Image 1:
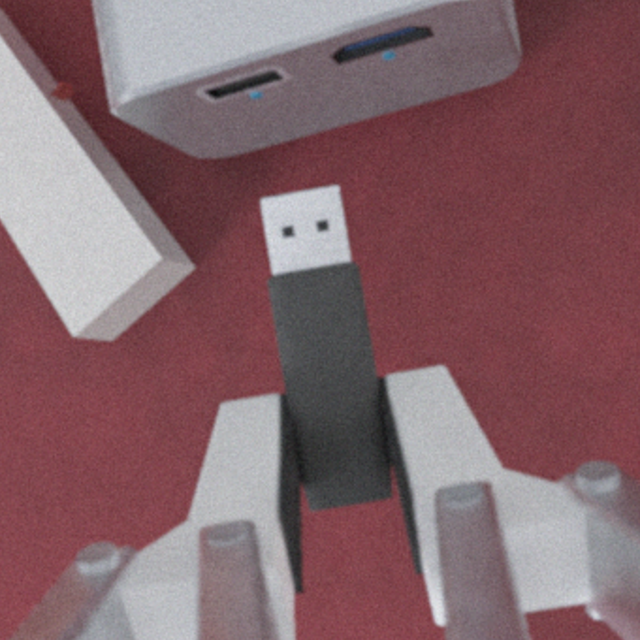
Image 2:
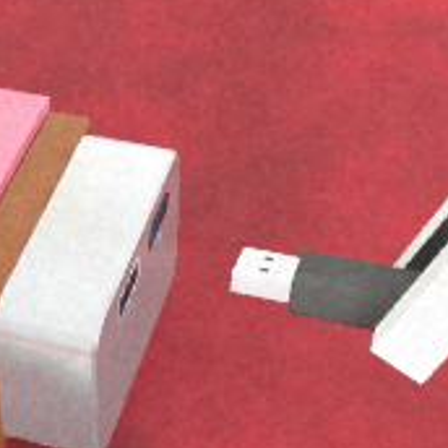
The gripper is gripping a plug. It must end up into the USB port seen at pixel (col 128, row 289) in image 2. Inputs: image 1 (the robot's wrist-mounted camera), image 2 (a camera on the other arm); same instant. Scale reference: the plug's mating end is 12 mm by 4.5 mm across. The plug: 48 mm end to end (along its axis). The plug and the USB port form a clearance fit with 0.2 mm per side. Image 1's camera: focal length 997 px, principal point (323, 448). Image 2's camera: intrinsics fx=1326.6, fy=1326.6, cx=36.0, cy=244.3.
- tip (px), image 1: (300, 195)
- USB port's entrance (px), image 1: (243, 84)
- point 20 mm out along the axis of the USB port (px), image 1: (264, 208)
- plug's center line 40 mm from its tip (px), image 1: (343, 453)
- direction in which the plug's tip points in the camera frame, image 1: [-0.16, -0.99, 0.00]
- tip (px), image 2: (237, 268)
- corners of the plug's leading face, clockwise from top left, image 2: (244, 246), (241, 265), (229, 291), (232, 271)
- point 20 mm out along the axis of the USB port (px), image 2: (224, 309)
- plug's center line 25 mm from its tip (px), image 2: (361, 293)
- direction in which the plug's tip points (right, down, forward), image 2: [-0.94, -0.19, 0.28]
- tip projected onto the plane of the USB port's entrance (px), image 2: (139, 249)
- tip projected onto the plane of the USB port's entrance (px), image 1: (278, 62)
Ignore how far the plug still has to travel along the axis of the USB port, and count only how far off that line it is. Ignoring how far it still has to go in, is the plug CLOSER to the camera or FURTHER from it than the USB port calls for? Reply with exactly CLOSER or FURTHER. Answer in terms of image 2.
FURTHER
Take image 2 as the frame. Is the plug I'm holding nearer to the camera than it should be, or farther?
It's farther than it should be.
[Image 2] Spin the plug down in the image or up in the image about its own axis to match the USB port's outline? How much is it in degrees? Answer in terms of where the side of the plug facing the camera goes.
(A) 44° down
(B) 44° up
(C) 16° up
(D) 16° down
D
